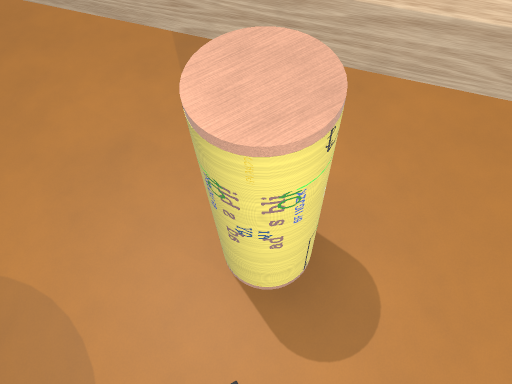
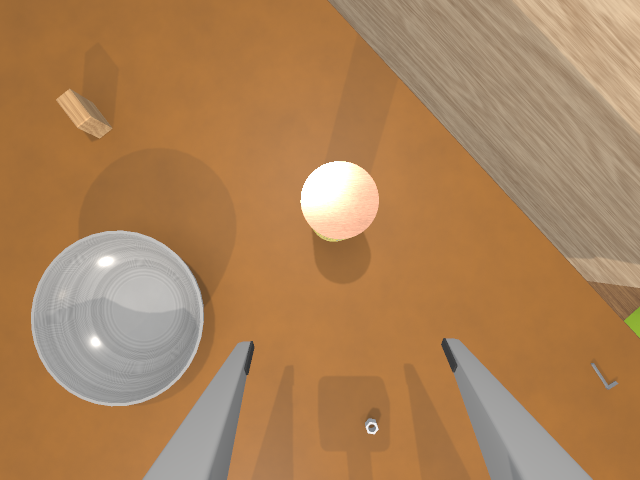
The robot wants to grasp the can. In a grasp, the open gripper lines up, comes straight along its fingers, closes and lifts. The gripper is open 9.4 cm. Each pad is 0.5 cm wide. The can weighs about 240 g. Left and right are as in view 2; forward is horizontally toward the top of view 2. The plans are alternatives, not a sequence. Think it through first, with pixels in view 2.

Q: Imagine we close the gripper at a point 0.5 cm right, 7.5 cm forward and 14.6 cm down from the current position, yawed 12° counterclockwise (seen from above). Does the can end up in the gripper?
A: Open fingertips: [296, 230] and [384, 209]
Their height above the table: 3.4 cm
Way in: clear.
The fingers overlap it by 4.0 cm from their tips.
Width at the pads: 5.2 cm
Once gripped, the pads press on it about 10° from head-on.
Weight: about 240 g
Center of mass: [335, 212]
The pads can hold that.
Answer: Yes.

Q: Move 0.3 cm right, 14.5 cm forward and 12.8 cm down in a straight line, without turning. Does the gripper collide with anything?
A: Path of the gripper's tip: [347, 342] to [338, 147]
Height above the table: 18.0 cm to 5.2 cm
After 16.8 cm, the body of the gripper hits the can at [349, 238].
Answer: Yes

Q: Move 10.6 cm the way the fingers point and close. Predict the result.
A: Open fingertips: [280, 231] and [394, 229]
Their height above the table: 9.4 cm
Way in: clear.
The fingers overlap it by 1.8 cm from their tips.
They meet a corner or a slope.
That's too steep for friction to hold.
Answer: It slips out as the fingers close.
